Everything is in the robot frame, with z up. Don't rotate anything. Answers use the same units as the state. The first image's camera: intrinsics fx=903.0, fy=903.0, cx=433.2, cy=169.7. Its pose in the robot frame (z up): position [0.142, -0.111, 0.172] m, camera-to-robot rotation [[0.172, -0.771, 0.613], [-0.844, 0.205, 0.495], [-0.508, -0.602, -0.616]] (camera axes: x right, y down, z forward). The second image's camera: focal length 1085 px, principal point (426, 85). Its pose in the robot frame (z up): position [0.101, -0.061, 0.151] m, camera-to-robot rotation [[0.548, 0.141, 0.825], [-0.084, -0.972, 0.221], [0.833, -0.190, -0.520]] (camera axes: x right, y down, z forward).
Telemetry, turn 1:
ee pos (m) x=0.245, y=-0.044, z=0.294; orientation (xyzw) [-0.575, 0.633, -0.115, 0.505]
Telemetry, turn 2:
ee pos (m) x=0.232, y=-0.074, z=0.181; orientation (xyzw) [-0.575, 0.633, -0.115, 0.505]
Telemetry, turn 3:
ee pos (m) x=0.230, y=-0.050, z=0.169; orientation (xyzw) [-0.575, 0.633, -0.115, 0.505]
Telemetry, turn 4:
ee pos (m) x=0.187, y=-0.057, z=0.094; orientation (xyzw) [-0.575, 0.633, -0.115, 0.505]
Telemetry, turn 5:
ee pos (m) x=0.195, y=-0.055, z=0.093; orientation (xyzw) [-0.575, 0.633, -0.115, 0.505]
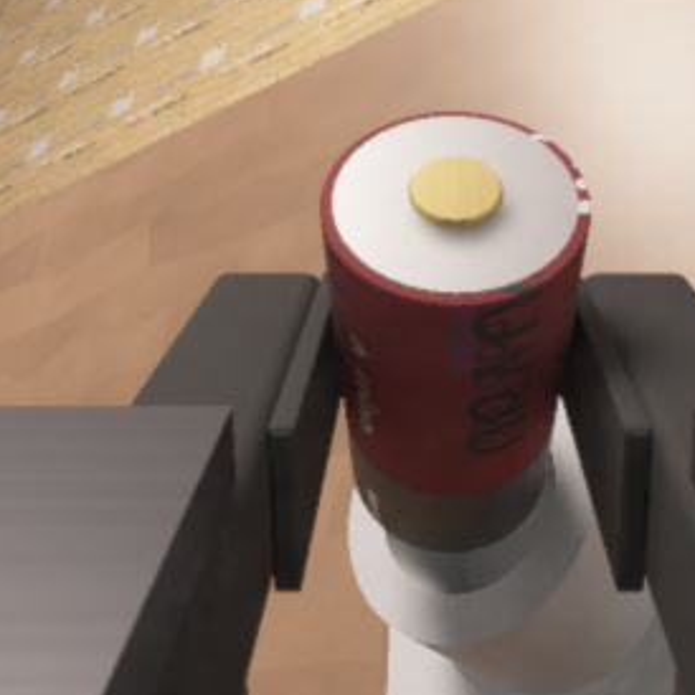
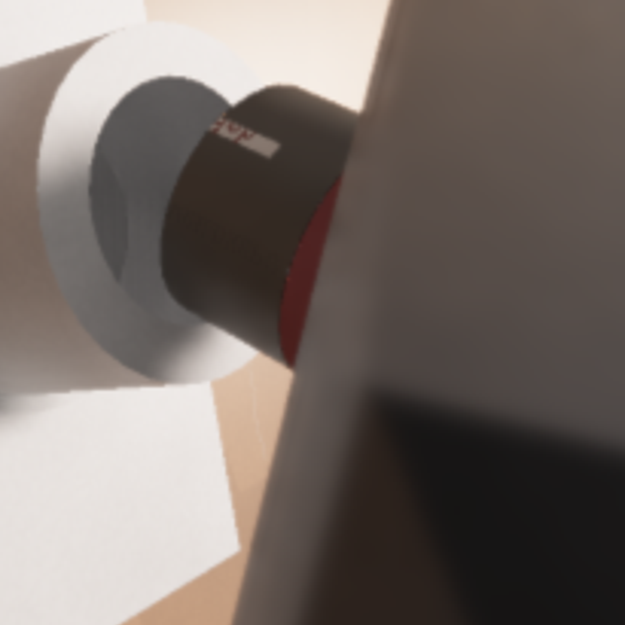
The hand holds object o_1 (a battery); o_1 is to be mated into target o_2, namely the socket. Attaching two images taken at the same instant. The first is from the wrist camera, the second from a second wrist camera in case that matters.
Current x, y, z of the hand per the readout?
x=0.195, y=-0.055, z=0.093
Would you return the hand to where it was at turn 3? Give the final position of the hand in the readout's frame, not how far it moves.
x=0.230, y=-0.050, z=0.169
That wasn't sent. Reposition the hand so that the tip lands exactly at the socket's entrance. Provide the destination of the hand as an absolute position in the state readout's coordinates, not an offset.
x=0.193, y=-0.054, z=0.087
